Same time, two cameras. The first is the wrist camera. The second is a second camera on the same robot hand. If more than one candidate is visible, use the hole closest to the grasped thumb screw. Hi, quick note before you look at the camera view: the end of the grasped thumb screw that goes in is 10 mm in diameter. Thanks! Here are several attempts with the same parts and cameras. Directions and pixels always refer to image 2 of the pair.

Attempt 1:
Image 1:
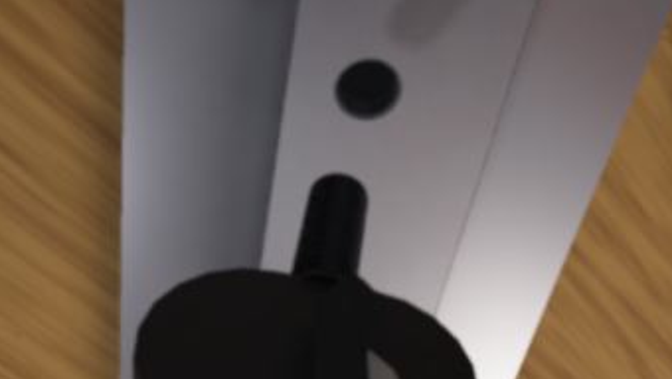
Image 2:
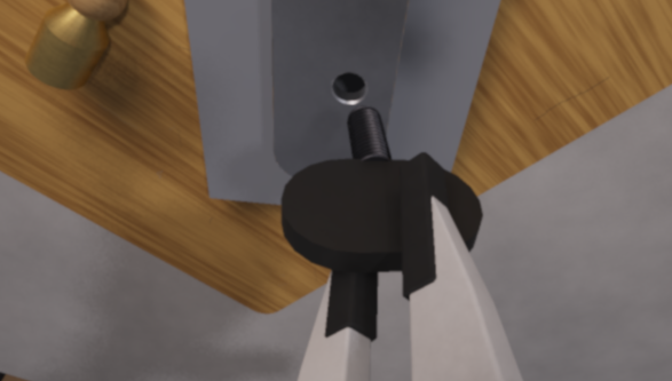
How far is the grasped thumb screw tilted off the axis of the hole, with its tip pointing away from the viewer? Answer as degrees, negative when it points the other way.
4

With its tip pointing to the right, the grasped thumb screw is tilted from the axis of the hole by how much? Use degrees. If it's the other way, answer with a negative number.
-8

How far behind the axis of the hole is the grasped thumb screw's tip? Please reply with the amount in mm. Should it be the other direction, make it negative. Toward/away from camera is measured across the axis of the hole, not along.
-6.3

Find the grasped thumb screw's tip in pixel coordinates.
[364, 119]

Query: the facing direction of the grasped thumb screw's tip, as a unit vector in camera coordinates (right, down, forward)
[-0.15, -0.59, 0.79]

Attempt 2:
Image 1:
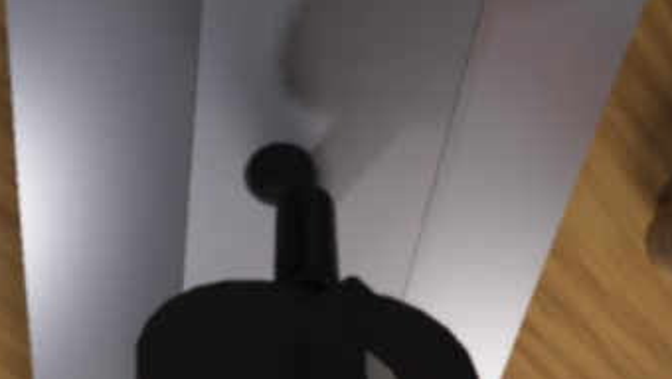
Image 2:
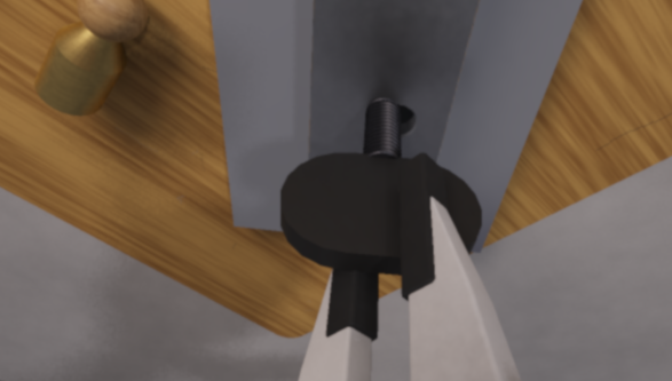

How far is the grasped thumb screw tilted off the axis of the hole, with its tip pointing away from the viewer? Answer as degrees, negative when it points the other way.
1

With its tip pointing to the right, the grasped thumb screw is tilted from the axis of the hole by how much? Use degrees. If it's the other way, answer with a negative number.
-2

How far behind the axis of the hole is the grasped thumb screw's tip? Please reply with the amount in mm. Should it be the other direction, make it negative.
-4.7

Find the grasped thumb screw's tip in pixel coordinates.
[382, 111]

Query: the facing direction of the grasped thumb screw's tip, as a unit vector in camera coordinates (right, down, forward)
[0.00, -0.64, 0.77]

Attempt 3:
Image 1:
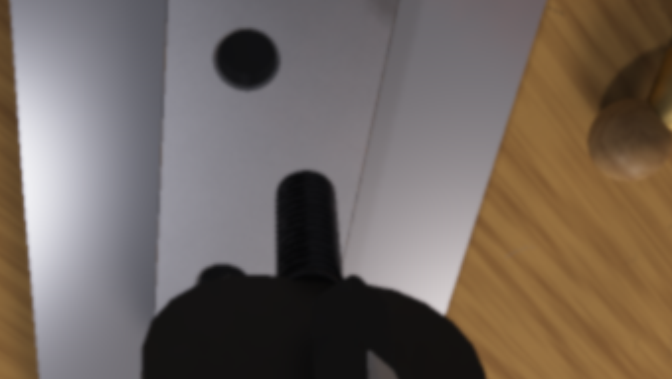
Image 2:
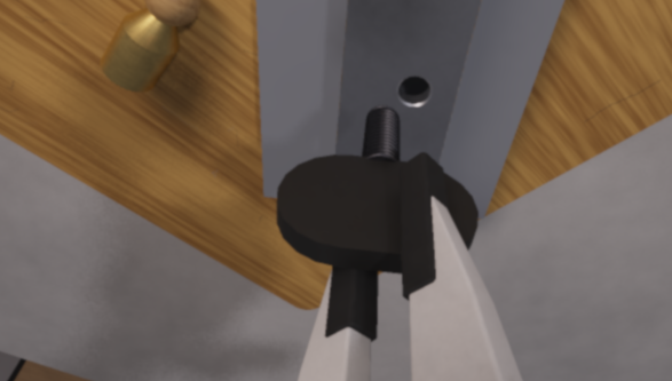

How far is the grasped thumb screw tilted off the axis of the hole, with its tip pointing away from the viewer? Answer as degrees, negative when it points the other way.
4

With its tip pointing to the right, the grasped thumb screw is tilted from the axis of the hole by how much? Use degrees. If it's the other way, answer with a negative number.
1

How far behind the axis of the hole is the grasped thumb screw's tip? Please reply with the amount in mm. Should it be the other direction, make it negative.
-9.5

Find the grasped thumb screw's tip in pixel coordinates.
[383, 119]

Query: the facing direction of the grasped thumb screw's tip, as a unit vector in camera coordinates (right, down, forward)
[0.02, -0.59, 0.81]

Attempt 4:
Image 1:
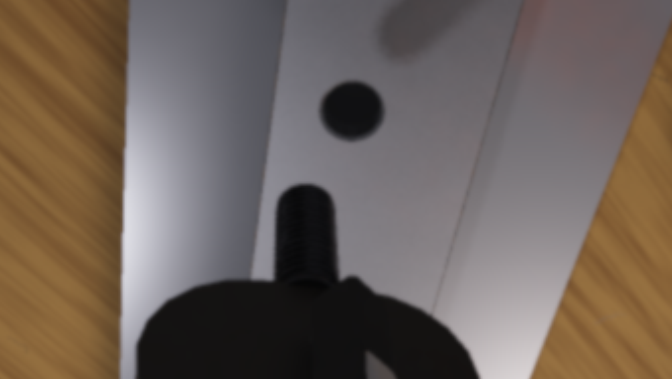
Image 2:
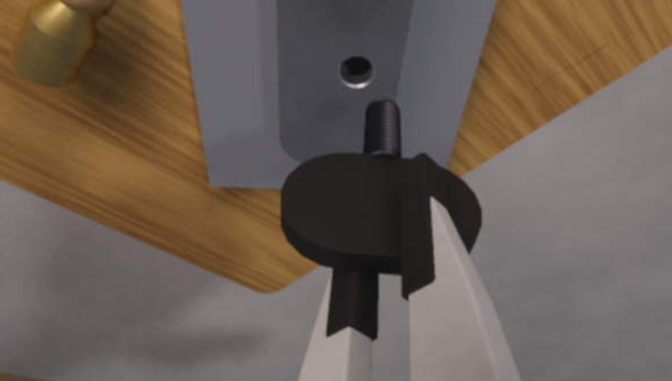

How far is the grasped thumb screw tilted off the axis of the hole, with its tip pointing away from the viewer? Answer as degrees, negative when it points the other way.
5

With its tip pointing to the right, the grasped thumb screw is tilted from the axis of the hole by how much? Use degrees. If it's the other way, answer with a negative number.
5

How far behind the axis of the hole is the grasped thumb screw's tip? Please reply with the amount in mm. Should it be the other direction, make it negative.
-4.6

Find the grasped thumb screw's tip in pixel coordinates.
[382, 111]

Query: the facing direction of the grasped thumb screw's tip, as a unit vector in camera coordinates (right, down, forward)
[0.00, -0.64, 0.77]

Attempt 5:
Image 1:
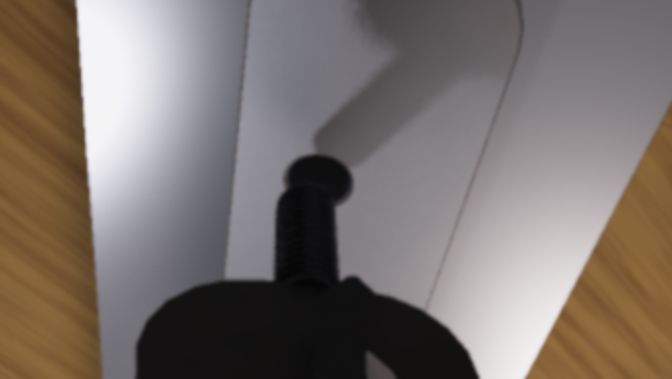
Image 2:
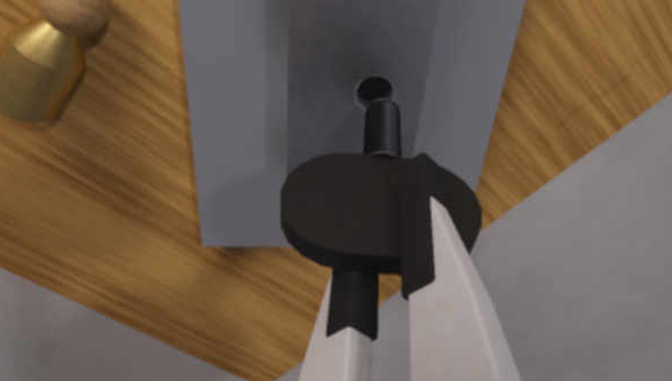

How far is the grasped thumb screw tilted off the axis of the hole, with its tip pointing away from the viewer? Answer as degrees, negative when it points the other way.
-5

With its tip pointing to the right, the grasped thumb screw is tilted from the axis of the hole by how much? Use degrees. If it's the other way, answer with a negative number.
9

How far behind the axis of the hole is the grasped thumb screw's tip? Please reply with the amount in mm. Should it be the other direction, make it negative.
1.8

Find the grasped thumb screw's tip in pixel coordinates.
[382, 111]

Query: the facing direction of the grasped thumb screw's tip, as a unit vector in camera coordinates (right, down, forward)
[0.00, -0.64, 0.77]

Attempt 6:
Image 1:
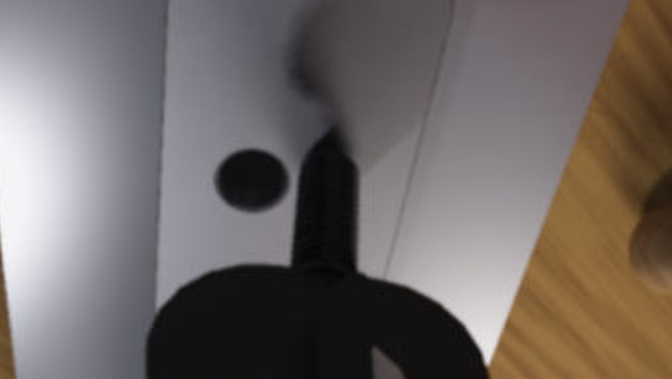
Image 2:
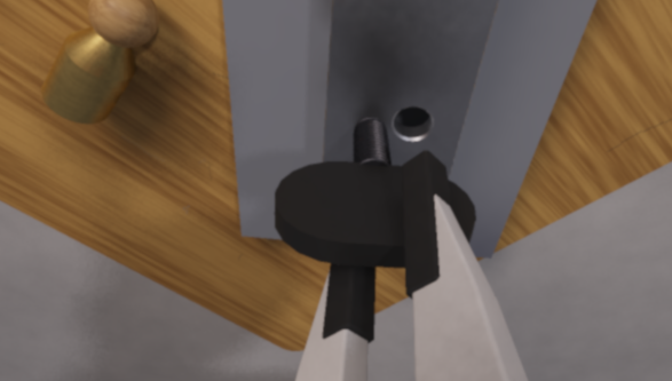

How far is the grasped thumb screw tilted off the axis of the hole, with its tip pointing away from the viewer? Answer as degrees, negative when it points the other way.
9

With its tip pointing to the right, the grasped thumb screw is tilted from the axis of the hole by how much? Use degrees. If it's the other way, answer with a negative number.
-4

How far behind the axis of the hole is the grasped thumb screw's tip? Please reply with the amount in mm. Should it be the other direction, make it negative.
2.0

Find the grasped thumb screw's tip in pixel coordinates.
[370, 131]

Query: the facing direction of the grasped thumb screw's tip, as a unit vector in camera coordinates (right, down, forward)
[-0.06, -0.51, 0.86]
